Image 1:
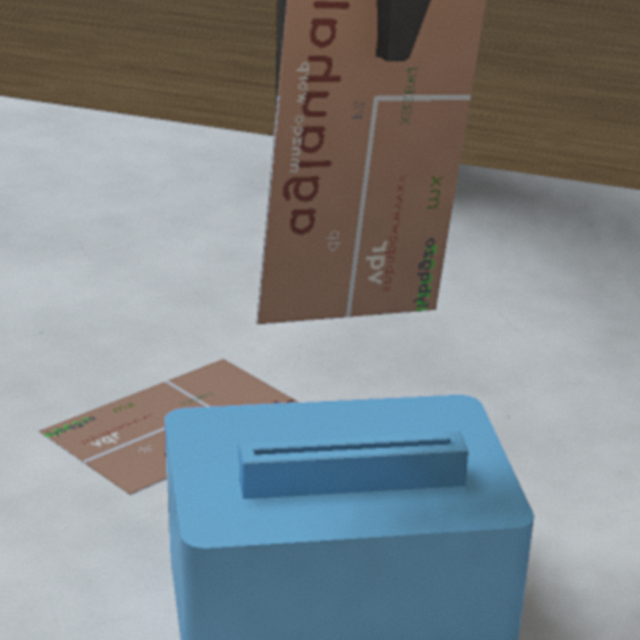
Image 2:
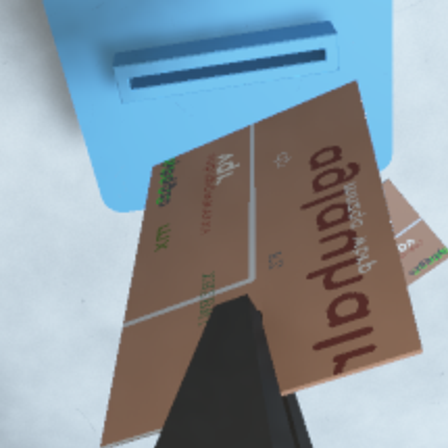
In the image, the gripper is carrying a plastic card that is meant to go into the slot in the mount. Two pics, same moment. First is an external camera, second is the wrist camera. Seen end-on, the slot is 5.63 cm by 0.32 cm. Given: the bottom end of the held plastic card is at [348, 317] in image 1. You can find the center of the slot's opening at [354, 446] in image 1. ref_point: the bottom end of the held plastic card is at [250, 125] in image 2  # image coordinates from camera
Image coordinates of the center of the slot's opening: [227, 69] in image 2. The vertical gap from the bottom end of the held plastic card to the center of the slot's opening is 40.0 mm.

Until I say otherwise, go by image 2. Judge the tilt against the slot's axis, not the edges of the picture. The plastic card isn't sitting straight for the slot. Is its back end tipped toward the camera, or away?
Away
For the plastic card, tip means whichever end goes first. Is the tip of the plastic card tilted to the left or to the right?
The tip is tilted to the right.
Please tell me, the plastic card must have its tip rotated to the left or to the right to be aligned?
To the left.
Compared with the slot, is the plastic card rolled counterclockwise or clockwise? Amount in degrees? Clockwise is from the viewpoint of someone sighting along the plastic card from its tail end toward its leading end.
Counterclockwise, 18 deg
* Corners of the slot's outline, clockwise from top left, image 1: [253, 448], [450, 438], [453, 443], [254, 454]
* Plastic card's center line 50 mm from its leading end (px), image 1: [373, 128]
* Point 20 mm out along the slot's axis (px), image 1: [356, 383]
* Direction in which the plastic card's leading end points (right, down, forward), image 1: [-0.12, 0.85, 0.51]
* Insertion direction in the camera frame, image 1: [-0.04, 0.81, 0.59]
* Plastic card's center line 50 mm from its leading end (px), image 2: [250, 256]
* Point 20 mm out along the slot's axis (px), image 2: [232, 96]
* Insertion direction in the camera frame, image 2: [-0.11, -0.63, 0.77]
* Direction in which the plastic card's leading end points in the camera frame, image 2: [-0.02, -0.70, 0.72]
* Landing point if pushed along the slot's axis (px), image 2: [238, 67]
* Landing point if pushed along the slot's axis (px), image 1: [343, 446]
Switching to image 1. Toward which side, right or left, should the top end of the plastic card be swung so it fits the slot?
left
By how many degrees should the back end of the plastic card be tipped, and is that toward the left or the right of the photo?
5°, toward the left.
